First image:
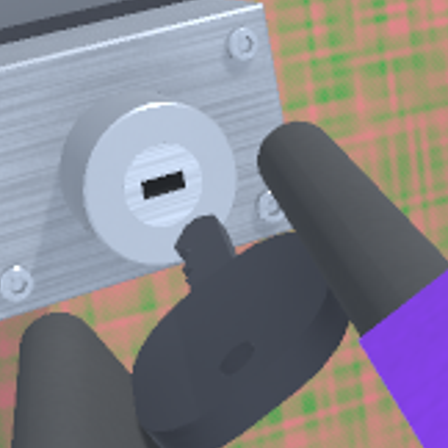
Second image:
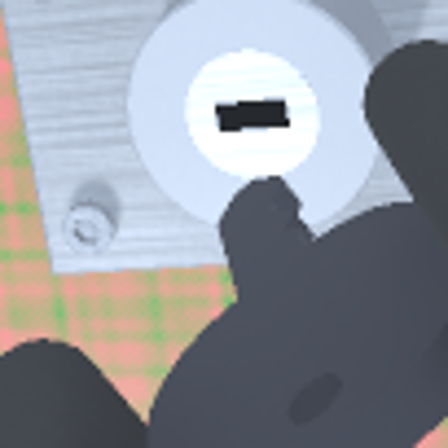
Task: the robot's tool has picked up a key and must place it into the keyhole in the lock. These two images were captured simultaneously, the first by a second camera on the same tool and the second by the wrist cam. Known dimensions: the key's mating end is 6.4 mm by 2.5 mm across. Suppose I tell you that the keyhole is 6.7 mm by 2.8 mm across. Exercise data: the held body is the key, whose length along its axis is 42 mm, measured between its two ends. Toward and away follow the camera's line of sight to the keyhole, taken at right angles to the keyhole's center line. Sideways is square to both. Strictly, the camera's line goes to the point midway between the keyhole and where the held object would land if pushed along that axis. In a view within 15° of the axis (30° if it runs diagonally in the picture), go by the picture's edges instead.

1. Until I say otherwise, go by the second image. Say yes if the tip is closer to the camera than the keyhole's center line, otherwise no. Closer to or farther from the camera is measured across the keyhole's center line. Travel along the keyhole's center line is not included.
yes
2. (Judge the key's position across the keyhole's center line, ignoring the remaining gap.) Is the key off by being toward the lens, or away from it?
Toward the lens, 2 mm.
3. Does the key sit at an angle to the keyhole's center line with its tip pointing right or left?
left
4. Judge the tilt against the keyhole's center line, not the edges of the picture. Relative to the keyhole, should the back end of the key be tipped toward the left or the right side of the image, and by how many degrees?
Toward the left side, 14 degrees
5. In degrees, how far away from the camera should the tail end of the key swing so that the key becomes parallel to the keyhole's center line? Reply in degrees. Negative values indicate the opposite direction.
+10
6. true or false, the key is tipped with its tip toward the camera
false
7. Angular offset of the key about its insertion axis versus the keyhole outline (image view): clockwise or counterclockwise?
counterclockwise
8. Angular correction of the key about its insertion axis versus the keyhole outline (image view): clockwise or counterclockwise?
clockwise
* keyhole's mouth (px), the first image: [163, 184]
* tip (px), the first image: [196, 229]
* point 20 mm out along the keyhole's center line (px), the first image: [220, 220]
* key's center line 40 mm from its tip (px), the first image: [253, 385]
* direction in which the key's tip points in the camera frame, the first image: [-0.02, -0.12, 0.99]
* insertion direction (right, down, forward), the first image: [-0.30, -0.04, 0.95]
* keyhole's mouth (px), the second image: [252, 115]
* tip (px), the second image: [253, 197]
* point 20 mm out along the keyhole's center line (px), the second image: [212, 201]
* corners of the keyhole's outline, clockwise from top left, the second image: [214, 103], [285, 97], [290, 126], [219, 132]
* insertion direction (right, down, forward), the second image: [0.26, -0.18, 0.95]
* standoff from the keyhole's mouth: 20 mm
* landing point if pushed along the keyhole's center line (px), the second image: [288, 110]
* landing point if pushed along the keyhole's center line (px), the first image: [141, 192]
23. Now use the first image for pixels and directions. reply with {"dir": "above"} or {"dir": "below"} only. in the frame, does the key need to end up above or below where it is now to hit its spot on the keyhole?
{"dir": "above"}
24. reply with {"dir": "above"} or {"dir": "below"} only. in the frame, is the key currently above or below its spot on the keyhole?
{"dir": "below"}
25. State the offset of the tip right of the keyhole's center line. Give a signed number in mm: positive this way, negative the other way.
-3
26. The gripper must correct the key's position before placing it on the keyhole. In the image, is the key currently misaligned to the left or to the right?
To the left
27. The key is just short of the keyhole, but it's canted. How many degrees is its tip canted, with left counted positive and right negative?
-16°
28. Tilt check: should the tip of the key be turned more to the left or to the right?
left
